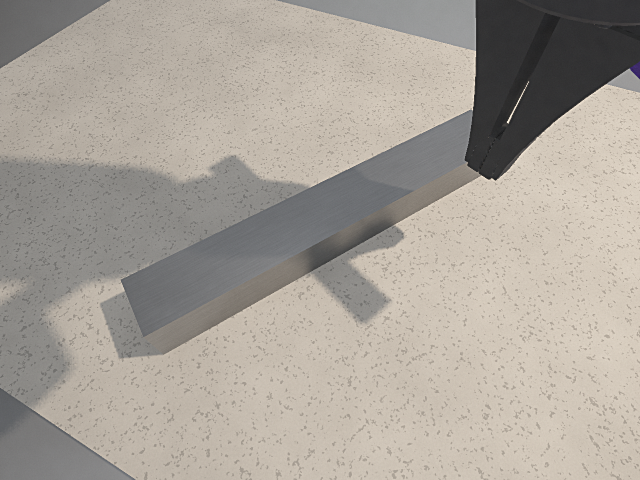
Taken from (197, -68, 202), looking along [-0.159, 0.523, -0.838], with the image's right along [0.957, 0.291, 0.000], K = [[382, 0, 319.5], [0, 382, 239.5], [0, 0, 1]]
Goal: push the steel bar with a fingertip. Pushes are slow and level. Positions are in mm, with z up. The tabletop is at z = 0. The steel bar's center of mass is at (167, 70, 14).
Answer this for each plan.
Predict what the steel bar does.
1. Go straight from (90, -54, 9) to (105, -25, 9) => It slides along with almost no turn.
